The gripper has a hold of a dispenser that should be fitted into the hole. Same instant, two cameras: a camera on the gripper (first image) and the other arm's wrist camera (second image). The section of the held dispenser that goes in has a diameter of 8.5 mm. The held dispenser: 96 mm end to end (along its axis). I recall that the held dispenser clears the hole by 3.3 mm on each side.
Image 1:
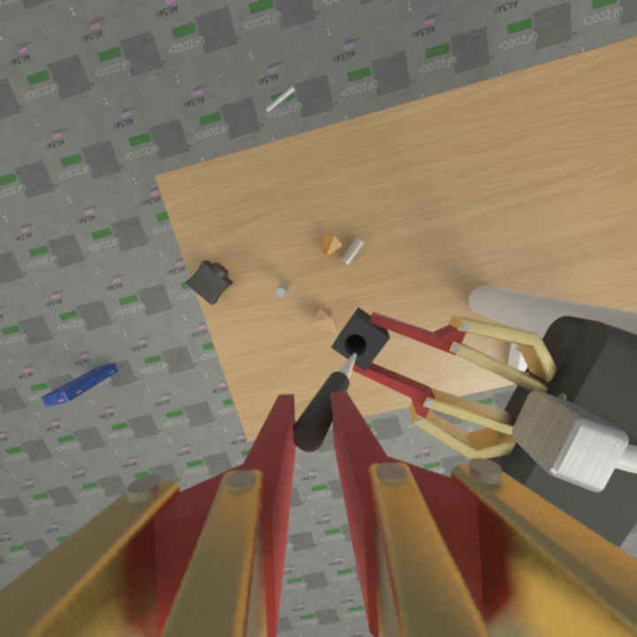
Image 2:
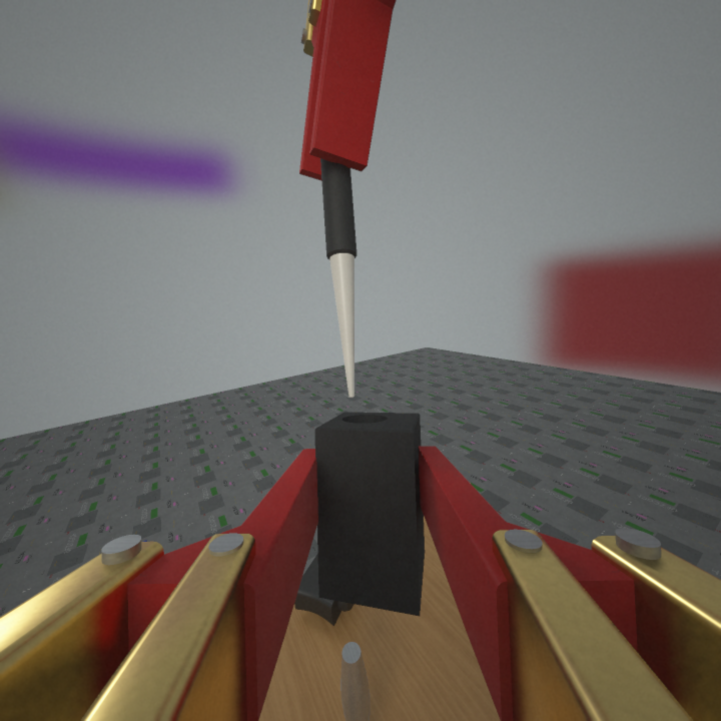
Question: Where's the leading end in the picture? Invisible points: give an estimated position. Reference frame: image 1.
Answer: (354, 354)
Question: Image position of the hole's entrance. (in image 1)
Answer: (355, 345)
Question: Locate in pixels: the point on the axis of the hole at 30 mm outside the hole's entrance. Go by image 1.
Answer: (352, 357)
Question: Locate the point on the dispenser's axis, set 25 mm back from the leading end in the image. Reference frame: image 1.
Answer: (347, 366)
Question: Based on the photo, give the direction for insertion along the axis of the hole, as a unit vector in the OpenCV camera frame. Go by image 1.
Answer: [0.21, -0.11, 0.97]
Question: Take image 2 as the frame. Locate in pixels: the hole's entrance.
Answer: (364, 418)
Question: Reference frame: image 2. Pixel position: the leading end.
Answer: (351, 396)
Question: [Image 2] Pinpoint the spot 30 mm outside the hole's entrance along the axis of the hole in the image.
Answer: (361, 328)
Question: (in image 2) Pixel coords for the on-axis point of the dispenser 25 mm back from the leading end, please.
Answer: (346, 321)
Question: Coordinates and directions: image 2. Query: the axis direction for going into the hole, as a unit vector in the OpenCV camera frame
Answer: [0.03, 1.00, -0.03]
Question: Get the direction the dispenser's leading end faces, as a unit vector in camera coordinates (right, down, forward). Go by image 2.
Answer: [0.07, 0.99, -0.12]
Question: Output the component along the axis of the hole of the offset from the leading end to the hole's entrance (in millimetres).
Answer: 7 mm
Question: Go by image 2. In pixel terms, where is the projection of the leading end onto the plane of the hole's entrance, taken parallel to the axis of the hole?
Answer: (352, 419)
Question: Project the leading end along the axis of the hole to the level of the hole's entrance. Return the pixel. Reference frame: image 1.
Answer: (355, 351)
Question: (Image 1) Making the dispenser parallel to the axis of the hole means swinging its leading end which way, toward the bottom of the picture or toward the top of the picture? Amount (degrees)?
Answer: down, 0.7°
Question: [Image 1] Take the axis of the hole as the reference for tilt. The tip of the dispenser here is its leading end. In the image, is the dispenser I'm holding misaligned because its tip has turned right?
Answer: Yes
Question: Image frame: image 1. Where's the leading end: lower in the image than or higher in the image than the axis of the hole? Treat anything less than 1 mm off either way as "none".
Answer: lower
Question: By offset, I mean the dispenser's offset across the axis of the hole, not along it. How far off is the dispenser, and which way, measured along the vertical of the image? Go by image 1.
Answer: 4 mm toward the bottom
